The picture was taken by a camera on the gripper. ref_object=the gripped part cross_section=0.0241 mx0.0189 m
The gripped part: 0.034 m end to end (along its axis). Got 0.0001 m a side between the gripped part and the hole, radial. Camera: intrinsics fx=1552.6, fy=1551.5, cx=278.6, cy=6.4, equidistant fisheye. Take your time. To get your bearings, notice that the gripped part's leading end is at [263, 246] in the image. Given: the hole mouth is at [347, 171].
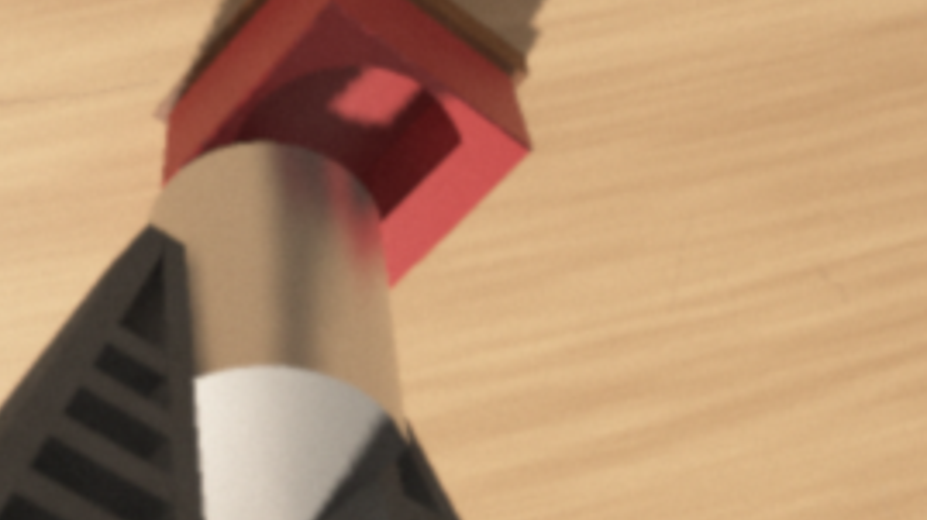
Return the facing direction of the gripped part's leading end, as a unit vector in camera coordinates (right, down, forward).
[-0.02, -0.43, 0.90]
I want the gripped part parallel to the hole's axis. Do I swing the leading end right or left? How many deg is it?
0 degrees
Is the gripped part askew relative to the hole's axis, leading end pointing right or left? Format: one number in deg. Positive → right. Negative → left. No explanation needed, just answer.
0
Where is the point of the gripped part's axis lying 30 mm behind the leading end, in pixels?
[265, 446]
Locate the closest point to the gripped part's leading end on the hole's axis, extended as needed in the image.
[351, 207]
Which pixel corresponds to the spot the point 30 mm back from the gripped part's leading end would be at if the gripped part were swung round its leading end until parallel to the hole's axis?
[265, 446]
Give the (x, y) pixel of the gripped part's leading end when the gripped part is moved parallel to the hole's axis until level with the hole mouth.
[262, 209]
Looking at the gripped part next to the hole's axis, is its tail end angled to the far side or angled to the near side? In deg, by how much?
0 degrees
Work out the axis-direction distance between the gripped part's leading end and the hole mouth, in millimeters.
6.8 mm
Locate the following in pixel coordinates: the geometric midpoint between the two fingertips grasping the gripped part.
[246, 320]
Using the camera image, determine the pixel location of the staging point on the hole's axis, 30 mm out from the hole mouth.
[366, 353]
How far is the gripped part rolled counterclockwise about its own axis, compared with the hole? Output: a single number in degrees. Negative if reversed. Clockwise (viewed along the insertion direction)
0
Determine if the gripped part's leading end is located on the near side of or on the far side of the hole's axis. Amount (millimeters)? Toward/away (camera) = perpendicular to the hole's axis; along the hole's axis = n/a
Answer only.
Far side, 4.1 mm
